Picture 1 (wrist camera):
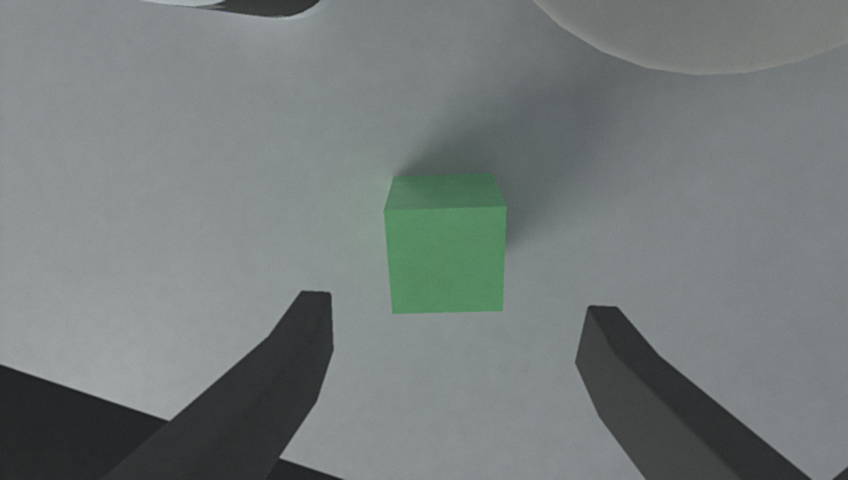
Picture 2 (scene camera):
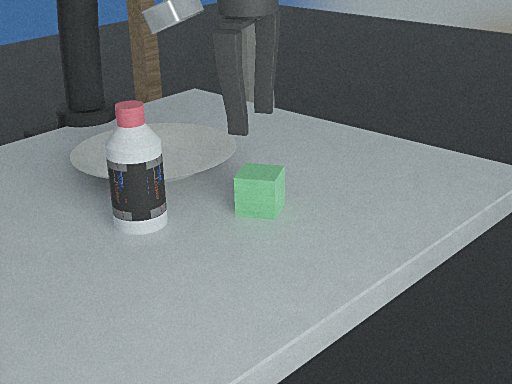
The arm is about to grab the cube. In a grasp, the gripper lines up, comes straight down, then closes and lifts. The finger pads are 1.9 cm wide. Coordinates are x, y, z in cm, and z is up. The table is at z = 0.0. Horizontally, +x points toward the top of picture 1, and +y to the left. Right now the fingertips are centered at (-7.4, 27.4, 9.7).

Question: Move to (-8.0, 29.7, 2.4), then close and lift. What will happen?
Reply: A finger hits the cube on the way in.

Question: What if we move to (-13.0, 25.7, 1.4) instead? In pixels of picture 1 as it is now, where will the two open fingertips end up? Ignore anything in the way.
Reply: (414, 322) and (549, 329)

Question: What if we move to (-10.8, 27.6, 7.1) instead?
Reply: (351, 364) and (539, 373)
